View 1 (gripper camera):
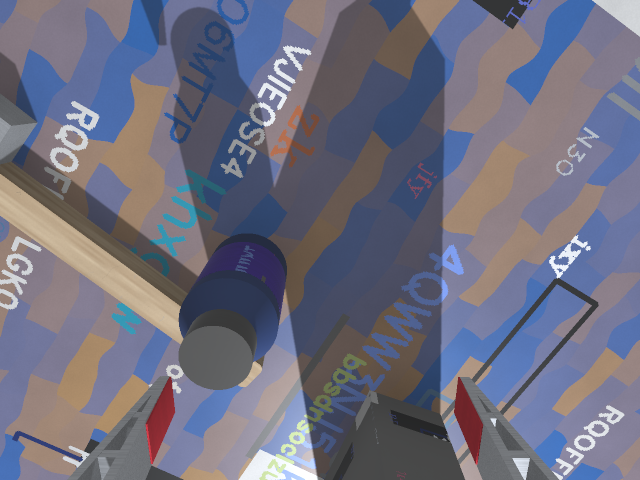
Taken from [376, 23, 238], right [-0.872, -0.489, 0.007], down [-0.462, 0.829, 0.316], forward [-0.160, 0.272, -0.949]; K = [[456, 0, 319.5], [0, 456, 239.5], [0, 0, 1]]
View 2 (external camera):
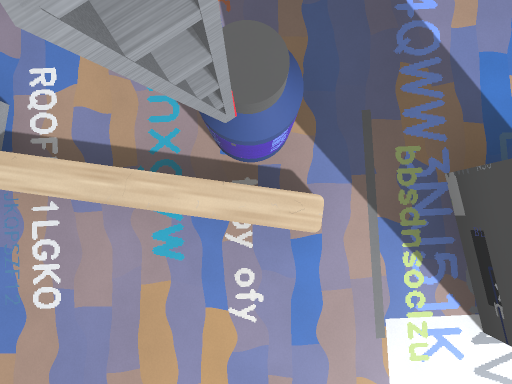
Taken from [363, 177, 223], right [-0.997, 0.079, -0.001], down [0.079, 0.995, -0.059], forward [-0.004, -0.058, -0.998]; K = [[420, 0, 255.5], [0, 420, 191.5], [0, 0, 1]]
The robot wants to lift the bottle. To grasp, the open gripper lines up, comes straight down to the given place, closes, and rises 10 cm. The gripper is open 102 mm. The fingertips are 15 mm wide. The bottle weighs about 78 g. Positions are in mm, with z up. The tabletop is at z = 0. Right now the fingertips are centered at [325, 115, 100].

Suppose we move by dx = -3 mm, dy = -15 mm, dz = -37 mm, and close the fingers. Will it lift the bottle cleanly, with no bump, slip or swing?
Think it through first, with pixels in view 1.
Open fingertips: [219, 318] and [457, 319]
Their height above the table: 63 mm
Way in: a finger hits the bottle at [207, 368].
Answer: No.
